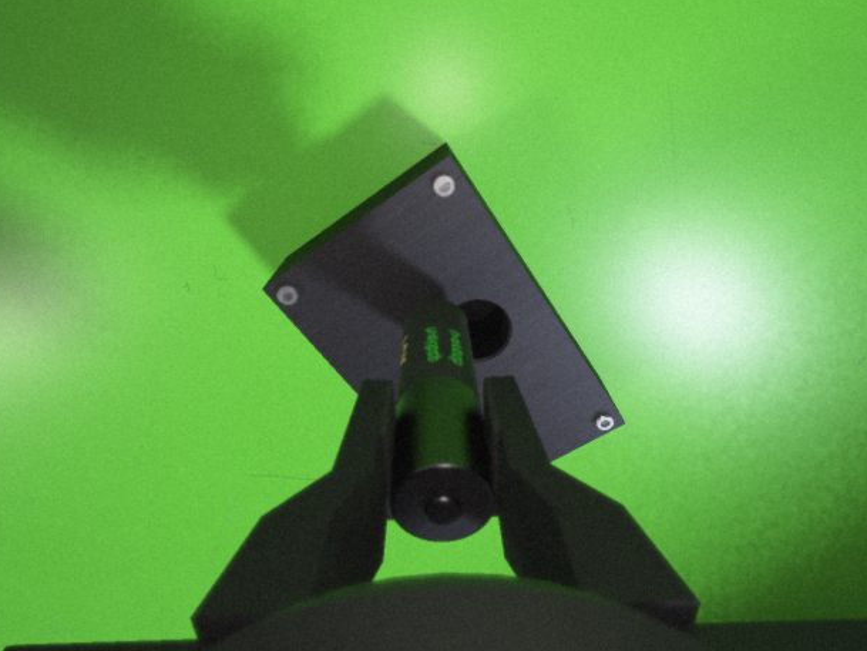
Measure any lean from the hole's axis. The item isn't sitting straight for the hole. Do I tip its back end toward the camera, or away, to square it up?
Toward
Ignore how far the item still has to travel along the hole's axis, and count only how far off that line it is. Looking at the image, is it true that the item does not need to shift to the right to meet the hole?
No
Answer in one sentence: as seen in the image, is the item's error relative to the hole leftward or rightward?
Its error is leftward.
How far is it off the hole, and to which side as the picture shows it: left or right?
12 mm to the left
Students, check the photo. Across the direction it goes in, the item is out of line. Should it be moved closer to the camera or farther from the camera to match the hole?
Farther
